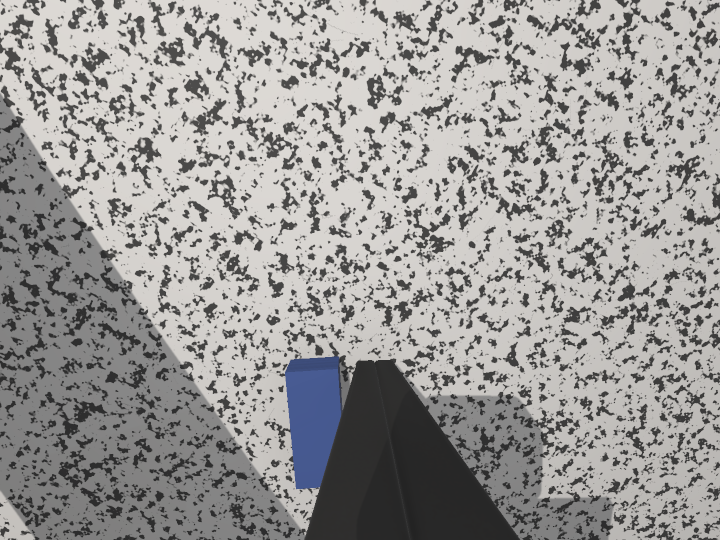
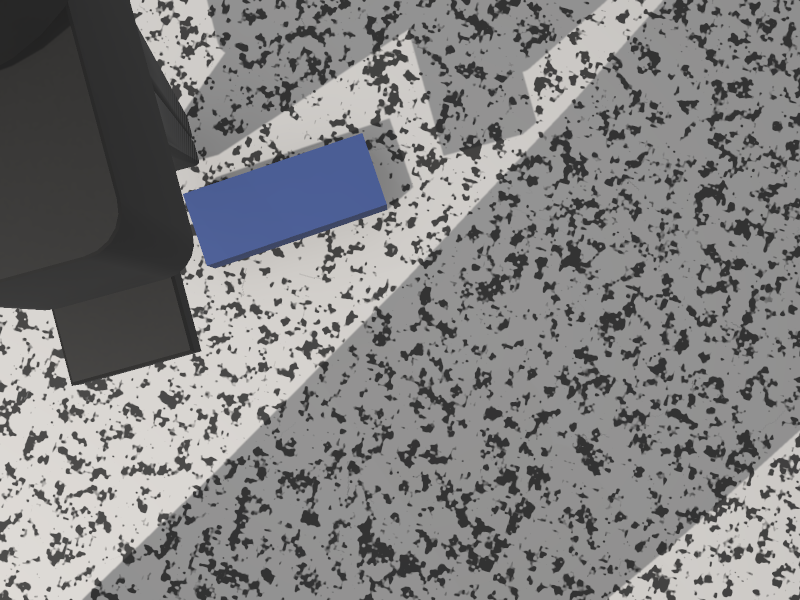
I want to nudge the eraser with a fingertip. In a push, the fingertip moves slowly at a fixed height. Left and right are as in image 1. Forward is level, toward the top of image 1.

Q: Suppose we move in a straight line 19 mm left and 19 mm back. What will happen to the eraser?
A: It slides, and turns counterclockwise by about 20° (seen from above).

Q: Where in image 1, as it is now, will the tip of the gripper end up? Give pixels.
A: [327, 412]
